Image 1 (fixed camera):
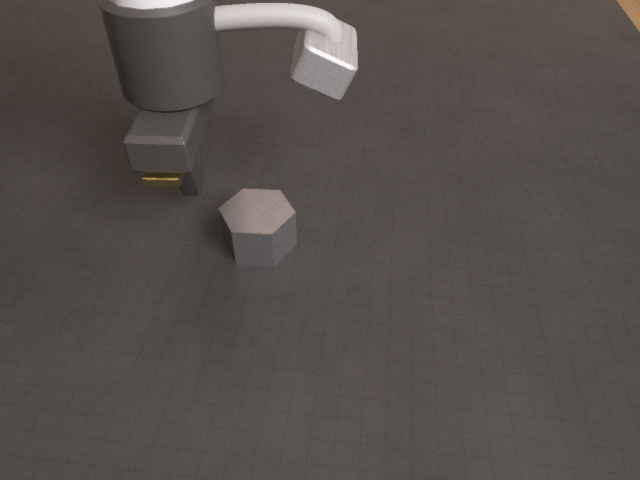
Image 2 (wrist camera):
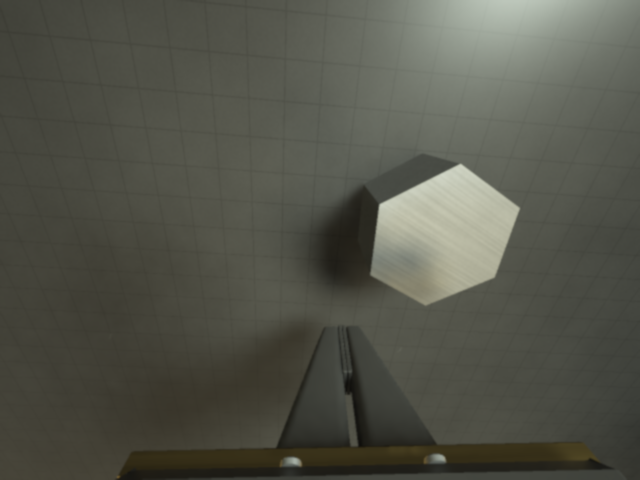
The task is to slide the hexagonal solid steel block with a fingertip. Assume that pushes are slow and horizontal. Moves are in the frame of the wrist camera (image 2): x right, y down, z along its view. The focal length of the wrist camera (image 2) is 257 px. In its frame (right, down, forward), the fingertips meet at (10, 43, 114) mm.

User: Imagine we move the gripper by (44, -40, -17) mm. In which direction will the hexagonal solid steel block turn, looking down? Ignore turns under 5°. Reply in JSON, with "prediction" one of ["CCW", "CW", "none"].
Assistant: {"prediction": "CCW"}

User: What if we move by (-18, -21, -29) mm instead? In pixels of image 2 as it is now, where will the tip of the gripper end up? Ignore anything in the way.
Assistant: (295, 306)

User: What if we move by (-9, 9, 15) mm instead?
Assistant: (320, 343)

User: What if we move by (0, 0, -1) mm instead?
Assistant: (340, 336)

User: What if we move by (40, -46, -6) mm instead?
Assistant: (438, 232)
